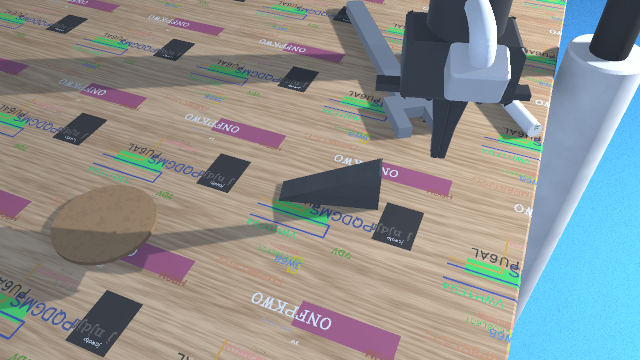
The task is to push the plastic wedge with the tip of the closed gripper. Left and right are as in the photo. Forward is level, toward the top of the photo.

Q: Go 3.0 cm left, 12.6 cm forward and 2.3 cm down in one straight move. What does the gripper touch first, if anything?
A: Nothing
